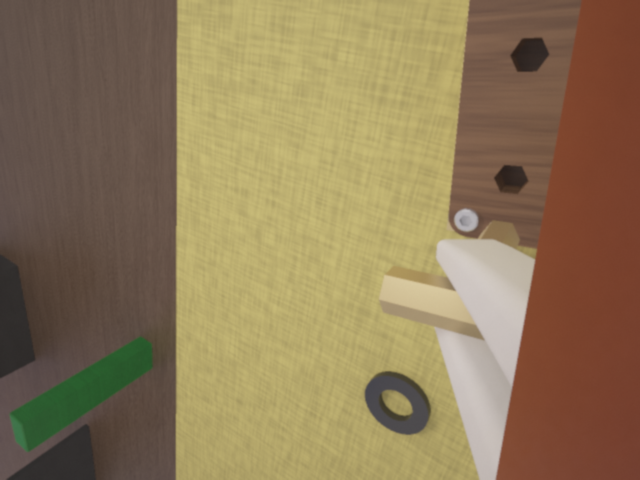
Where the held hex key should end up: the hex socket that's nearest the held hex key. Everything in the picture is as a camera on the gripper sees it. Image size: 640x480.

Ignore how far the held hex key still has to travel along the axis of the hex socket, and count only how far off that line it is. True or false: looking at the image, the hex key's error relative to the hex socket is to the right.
True
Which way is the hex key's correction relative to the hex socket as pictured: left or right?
Left
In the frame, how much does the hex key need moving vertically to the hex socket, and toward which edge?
6.9 mm, toward the top edge
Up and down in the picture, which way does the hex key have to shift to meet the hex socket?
Up
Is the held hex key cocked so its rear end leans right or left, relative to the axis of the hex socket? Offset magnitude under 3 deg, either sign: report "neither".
neither
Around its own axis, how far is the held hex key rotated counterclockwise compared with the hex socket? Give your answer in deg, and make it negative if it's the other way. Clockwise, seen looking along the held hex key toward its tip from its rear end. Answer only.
0
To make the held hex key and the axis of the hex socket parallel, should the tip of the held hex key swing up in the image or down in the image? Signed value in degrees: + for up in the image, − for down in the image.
0
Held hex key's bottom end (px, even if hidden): (500, 235)
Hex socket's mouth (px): (511, 179)
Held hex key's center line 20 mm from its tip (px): (482, 270)
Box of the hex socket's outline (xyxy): [494, 164, 528, 194]
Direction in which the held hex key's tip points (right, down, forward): [0.50, -0.31, 0.81]
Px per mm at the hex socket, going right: 4.0
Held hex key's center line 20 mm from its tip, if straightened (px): (482, 270)
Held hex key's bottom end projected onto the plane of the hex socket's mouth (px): (516, 205)
